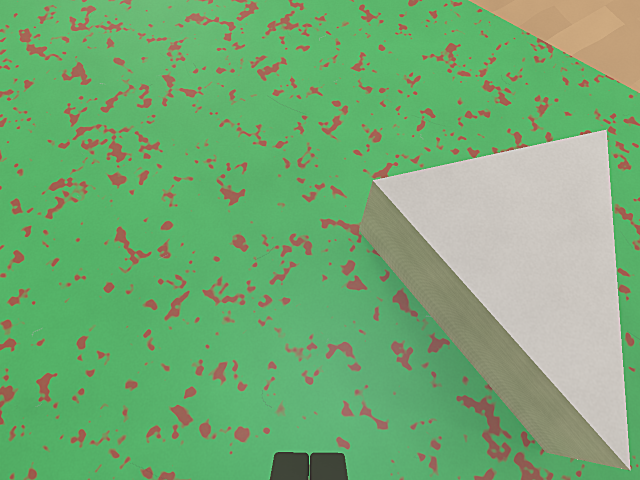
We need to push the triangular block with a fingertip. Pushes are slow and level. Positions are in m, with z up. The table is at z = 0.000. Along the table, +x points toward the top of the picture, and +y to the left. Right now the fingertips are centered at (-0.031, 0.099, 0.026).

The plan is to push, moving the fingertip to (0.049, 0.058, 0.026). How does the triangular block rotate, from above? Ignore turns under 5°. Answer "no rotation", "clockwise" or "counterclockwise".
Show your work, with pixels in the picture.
The push goes from (309, 466) to (442, 186).
In the picture, it goes mostly up.
The center of mass is at (502, 264). Projected to the push's height, it's at (510, 258).
The push's line passes left of the center of mass.
Pushing up, left of the center of mass, turns it clockwise.
Answer: clockwise

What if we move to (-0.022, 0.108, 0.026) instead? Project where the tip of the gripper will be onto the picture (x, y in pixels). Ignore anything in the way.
(274, 429)

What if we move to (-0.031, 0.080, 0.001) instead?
(372, 455)

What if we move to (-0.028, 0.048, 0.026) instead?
(505, 452)
